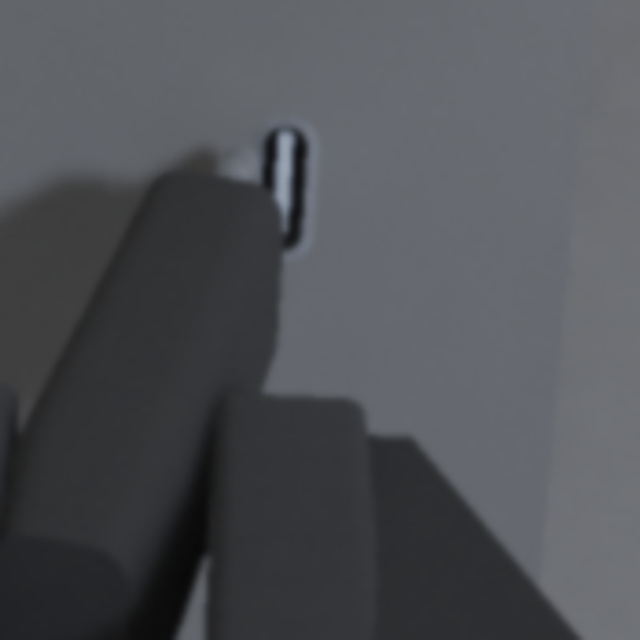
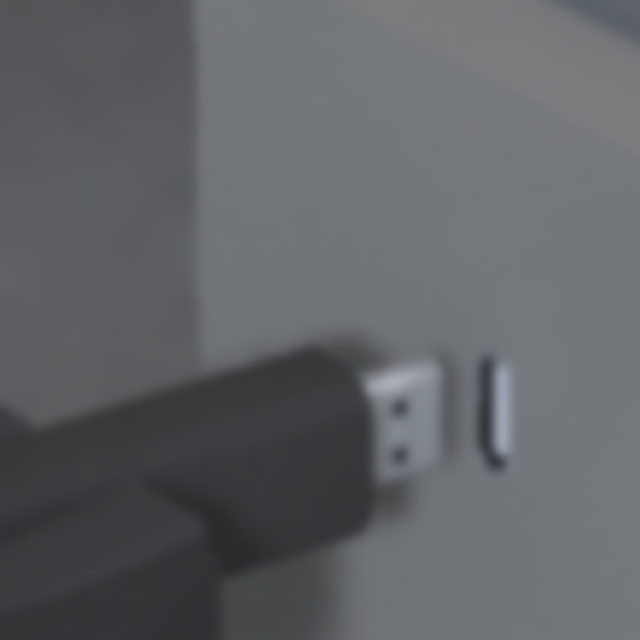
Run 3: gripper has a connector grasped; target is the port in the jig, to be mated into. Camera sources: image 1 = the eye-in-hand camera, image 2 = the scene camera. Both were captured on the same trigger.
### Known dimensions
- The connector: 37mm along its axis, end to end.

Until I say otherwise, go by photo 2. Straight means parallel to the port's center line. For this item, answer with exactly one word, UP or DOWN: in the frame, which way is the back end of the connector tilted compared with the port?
UP
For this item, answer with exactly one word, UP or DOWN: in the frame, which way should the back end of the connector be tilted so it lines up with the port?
DOWN
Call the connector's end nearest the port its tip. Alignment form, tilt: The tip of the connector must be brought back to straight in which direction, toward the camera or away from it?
The tip must be brought back 9° away from the camera.
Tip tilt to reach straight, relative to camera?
9° away from the camera.
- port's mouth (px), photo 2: (493, 414)
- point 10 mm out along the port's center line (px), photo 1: (284, 277)
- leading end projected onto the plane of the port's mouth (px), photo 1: (239, 183)
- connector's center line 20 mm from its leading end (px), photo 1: (156, 400)
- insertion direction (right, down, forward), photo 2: [0.71, -0.40, 0.57]
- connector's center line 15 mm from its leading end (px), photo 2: (238, 470)
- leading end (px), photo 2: (433, 409)
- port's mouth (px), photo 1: (283, 189)
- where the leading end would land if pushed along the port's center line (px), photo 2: (464, 394)
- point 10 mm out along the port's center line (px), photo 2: (383, 467)
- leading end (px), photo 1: (239, 206)
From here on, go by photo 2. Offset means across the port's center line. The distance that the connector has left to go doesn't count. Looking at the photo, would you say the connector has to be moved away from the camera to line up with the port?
No
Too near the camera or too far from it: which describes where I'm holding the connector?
Too far from it.
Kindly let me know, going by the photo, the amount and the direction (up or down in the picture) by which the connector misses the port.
Up, 2.0 mm
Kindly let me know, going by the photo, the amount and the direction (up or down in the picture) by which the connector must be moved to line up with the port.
Down, 2.0 mm
